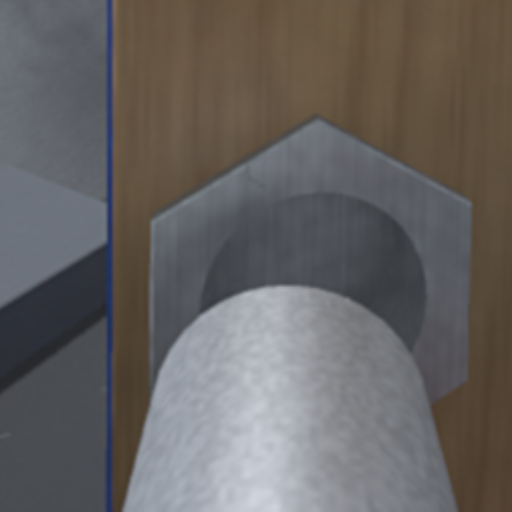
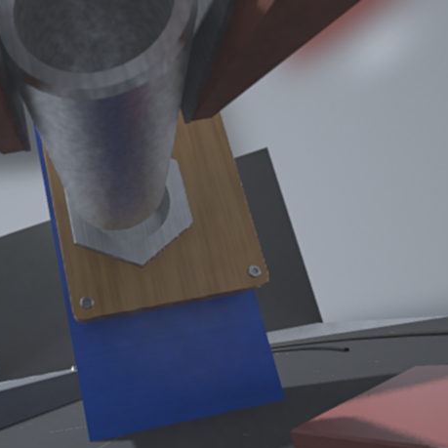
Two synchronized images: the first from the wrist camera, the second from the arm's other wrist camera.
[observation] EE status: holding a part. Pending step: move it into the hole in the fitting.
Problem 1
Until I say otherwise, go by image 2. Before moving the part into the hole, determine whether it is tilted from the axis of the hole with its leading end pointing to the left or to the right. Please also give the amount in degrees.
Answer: right, 8 degrees
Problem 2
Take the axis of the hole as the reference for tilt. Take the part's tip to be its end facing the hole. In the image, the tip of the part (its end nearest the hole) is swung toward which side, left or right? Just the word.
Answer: right
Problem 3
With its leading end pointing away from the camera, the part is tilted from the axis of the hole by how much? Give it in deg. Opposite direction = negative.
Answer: 4
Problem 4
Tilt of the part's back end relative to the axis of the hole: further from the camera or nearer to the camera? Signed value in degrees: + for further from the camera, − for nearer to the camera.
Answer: -4
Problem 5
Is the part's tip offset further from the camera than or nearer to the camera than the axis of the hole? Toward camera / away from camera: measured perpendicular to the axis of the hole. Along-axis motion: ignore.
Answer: nearer
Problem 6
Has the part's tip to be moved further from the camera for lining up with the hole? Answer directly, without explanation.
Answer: yes
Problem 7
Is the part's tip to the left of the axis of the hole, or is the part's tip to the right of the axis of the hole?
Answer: left
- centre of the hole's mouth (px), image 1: [315, 305]
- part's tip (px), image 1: [289, 420]
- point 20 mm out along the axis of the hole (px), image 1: [352, 429]
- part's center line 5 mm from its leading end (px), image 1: [290, 461]
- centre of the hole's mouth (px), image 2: [127, 200]
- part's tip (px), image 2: [116, 183]
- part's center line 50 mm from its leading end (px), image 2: [95, 29]
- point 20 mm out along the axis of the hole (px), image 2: [135, 168]
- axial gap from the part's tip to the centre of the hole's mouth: 16.2 mm
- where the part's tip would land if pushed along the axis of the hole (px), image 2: [112, 207]
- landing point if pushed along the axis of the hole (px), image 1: [271, 321]
